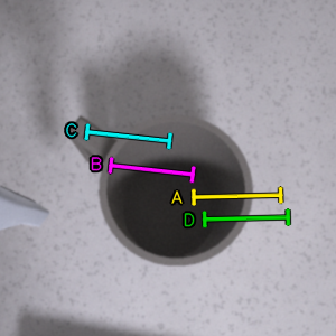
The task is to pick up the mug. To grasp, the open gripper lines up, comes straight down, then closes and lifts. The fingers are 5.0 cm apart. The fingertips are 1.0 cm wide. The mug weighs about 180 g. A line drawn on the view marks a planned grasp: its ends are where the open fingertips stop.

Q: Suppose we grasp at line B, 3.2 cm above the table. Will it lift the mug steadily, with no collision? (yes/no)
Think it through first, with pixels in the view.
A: Open fingertips: (110, 165) and (192, 174)
Way in: a finger hits the mug at (221, 139).
Answer: no
